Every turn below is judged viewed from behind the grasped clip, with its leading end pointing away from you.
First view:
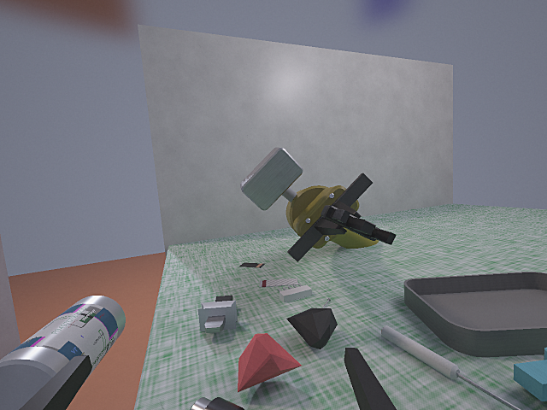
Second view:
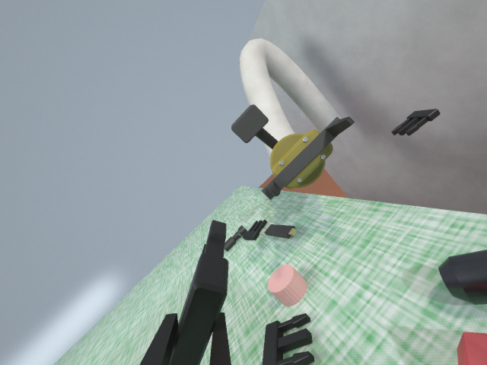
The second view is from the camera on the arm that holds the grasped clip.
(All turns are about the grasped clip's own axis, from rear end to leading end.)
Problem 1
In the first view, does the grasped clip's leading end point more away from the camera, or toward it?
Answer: Toward
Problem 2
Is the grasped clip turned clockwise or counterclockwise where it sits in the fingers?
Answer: Clockwise
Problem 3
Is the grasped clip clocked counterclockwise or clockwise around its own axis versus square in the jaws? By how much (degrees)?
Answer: Clockwise, 18 degrees
